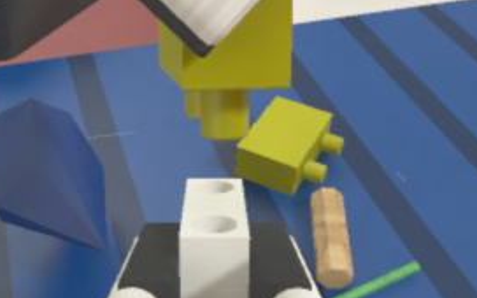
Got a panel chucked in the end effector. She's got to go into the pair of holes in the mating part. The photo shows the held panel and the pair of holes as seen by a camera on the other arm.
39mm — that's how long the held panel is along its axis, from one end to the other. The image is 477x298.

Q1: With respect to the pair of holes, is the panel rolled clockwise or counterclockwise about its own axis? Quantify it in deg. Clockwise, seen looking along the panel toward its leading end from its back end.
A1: 10° counterclockwise
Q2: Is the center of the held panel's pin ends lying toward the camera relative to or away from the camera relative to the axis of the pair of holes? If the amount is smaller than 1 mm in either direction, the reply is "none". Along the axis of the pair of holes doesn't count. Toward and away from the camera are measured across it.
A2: Toward
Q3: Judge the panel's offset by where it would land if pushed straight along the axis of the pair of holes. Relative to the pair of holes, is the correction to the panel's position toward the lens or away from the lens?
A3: Away from the lens
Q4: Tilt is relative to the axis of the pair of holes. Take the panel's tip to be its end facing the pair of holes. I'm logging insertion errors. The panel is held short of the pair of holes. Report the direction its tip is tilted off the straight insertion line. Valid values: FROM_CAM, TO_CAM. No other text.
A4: TO_CAM
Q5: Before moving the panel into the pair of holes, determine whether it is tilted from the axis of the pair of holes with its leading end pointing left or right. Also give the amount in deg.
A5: 0°
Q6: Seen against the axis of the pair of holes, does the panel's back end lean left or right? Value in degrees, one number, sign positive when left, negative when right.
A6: 0
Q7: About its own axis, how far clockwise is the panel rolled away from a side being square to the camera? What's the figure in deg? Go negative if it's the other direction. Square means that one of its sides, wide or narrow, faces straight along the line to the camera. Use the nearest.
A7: -10
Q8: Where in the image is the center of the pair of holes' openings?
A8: (214, 203)
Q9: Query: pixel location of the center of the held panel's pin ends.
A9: (213, 125)
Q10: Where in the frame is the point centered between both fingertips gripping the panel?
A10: (236, 5)
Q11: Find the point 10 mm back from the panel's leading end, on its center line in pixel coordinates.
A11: (213, 74)
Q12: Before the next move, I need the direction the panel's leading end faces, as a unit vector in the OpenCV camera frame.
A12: [0.01, 0.96, 0.28]
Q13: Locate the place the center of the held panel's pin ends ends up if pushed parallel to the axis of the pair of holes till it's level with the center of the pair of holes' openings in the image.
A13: (213, 207)
